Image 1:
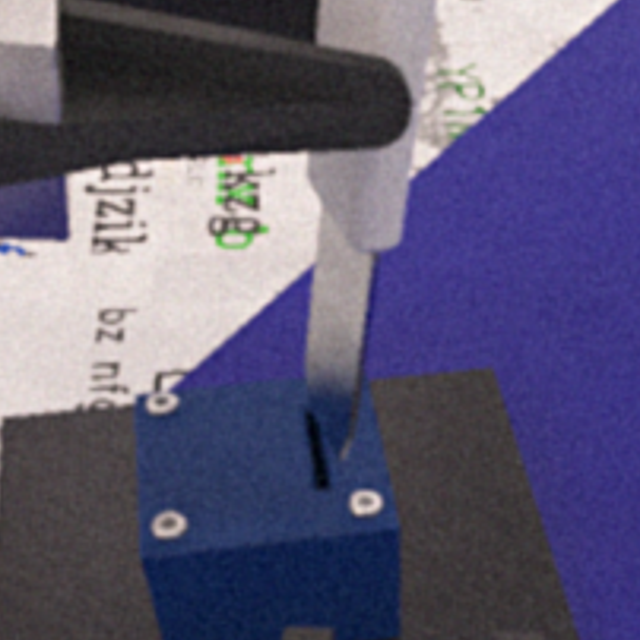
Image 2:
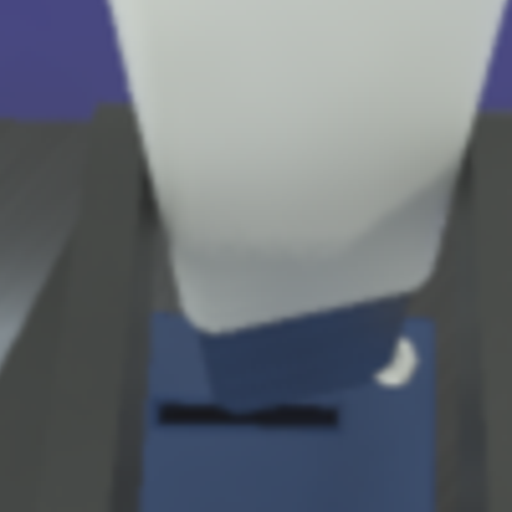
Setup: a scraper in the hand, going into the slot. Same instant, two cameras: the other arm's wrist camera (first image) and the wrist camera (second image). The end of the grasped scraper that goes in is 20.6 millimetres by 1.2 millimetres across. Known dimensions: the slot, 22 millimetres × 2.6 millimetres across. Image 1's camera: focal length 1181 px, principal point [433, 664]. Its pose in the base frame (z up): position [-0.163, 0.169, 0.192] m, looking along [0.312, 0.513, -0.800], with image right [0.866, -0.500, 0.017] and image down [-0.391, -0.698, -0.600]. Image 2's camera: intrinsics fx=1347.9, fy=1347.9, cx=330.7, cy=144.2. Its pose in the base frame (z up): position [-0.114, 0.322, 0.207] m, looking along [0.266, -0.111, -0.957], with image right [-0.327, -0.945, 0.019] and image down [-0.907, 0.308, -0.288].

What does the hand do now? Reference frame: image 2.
Swing the scraper's top 8° down in the image, pivoting on its lower end. Twist it 14° clockwise, as seen from its top. Shift the scraper 6.6 mm left and 1.2 mm down in the image. Then slide it straight in.
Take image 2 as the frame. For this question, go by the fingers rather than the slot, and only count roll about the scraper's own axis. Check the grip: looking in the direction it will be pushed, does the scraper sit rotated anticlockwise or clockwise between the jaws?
It sits rotated anticlockwise between the jaws.
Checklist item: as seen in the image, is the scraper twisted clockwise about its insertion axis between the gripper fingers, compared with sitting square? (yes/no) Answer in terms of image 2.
No
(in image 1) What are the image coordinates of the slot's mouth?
[316, 446]
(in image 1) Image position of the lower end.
[325, 434]
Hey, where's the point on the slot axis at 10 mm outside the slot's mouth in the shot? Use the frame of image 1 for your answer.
[313, 405]
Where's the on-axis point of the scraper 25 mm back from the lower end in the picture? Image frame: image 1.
[338, 317]
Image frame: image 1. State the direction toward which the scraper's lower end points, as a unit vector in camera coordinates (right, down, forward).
[-0.16, 0.61, 0.78]
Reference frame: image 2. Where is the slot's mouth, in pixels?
[248, 414]
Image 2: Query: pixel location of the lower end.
[302, 396]
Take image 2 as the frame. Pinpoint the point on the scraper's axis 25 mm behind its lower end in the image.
[304, 333]
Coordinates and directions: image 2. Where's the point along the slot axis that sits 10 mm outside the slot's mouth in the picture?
[245, 406]
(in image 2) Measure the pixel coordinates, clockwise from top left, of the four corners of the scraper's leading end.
[239, 408], [364, 380], [365, 385], [240, 413]
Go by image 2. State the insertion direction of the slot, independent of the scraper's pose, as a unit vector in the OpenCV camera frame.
[-0.02, 0.29, 0.96]
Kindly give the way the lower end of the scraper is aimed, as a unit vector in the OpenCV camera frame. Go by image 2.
[-0.02, 0.42, 0.91]
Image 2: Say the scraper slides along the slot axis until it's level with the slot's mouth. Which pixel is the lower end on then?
[302, 404]
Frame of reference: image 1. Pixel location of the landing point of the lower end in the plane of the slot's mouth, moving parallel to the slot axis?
[327, 469]
